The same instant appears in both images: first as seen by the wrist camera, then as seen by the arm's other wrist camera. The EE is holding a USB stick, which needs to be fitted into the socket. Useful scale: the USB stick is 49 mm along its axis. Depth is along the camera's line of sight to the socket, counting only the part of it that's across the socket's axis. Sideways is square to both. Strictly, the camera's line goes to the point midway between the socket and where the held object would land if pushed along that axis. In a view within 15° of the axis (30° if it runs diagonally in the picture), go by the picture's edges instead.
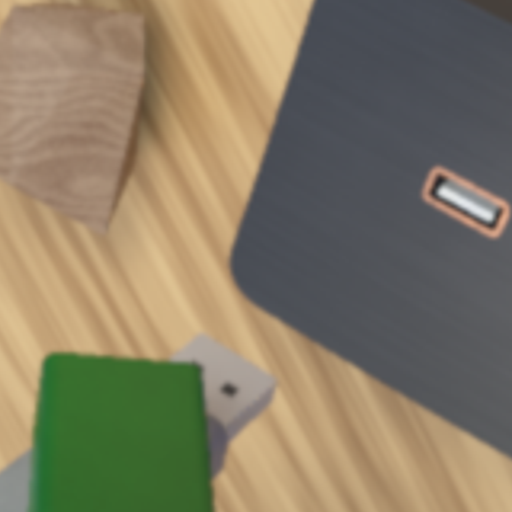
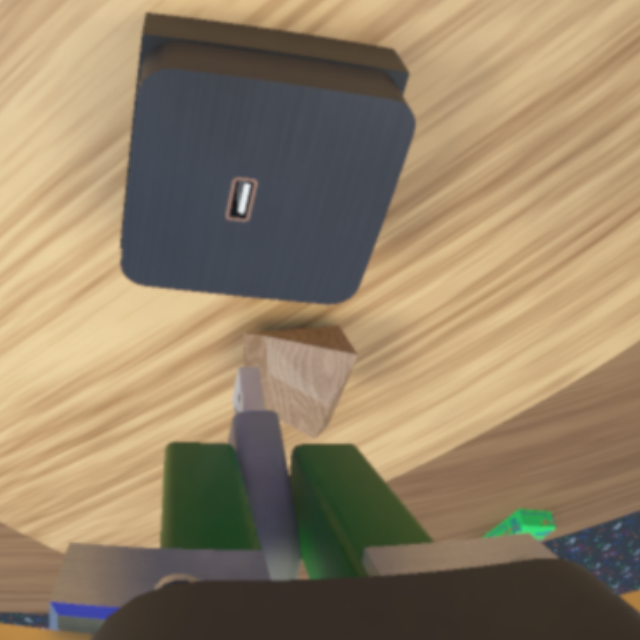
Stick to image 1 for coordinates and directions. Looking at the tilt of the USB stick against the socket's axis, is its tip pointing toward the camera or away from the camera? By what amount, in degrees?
toward, 6 degrees
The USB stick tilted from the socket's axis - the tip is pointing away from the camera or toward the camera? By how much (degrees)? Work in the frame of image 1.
toward, 6 degrees
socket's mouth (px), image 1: (466, 202)
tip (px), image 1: (237, 366)
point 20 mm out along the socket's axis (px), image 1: (415, 260)
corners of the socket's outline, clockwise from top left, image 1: (437, 170), (506, 208), (494, 233), (426, 195)
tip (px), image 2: (245, 383)
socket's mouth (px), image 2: (241, 199)
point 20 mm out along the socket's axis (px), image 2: (245, 245)
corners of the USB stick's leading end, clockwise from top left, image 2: (237, 366), (258, 365), (252, 398), (232, 399)
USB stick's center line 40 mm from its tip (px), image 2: (268, 554)
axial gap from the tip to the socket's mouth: 5.82 cm
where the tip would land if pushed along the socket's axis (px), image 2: (234, 222)
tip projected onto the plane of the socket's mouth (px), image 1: (424, 175)
